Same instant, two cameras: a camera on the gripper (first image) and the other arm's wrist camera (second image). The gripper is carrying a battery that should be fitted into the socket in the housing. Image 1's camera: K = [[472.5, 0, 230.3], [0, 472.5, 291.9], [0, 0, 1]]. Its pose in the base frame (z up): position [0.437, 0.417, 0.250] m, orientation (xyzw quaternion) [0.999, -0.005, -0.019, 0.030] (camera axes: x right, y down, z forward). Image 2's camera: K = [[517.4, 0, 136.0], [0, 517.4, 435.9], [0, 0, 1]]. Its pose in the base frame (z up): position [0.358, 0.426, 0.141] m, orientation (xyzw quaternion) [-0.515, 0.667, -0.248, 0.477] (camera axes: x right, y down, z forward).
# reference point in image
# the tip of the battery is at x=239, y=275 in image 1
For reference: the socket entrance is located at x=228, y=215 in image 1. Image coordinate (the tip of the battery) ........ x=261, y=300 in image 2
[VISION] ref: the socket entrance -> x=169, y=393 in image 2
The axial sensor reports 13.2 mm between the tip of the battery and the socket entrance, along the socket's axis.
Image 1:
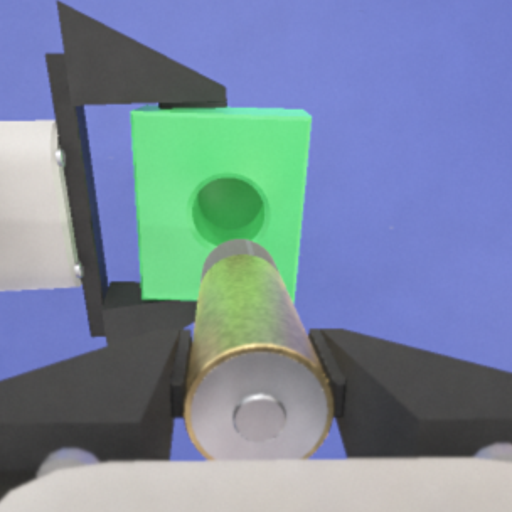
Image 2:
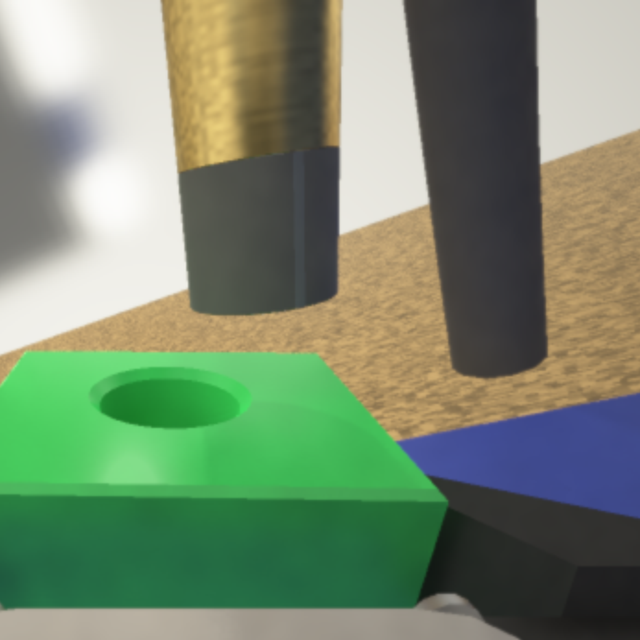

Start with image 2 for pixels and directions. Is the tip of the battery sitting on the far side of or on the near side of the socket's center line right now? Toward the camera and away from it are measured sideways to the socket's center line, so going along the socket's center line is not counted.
far side
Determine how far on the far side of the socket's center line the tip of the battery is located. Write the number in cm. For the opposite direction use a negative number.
0.54
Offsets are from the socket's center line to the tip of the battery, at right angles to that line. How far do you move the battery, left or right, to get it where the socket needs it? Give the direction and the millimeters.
12.8 mm left
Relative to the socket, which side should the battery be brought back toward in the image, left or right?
Left
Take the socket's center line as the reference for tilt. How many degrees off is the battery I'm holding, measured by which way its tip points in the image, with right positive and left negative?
8°
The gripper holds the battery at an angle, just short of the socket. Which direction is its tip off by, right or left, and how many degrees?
Right, 8 degrees
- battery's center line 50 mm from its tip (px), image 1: x=250, y=352
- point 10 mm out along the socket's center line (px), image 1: x=226, y=225
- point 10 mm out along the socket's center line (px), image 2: x=171, y=328
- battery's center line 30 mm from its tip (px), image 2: x=251, y=56
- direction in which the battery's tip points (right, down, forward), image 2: [0.14, 0.91, 0.40]
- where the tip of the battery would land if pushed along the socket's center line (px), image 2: x=252, y=384
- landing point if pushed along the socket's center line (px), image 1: x=239, y=258
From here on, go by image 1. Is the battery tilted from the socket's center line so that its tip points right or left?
left
